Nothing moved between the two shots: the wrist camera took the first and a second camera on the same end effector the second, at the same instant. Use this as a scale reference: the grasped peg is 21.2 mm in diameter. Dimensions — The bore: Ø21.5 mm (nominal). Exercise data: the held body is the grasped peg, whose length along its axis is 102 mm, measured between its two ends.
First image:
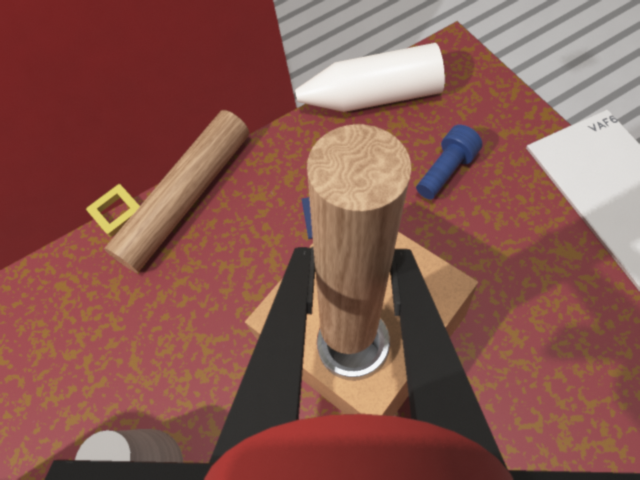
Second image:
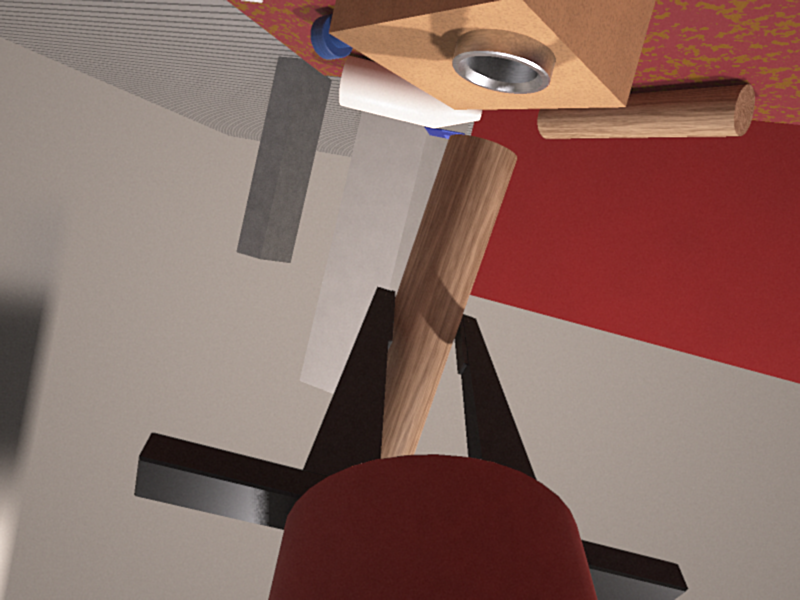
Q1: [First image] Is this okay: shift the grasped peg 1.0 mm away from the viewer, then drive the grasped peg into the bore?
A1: Not yet. Tilt the grasped peg's tail end 5° to the left, pivoting on its tip. Then make that move, and push it straight in.
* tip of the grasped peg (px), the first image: (348, 325)
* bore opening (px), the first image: (352, 340)
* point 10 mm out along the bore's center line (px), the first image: (351, 332)
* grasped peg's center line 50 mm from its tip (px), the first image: (352, 270)
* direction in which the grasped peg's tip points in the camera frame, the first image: [0.02, 0.45, 0.89]
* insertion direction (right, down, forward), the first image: [0.10, 0.44, 0.89]
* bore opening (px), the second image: (499, 75)
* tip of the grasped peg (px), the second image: (482, 148)
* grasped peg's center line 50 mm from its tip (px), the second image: (428, 306)
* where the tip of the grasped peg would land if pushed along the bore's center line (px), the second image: (501, 74)
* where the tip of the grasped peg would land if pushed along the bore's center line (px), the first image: (352, 343)
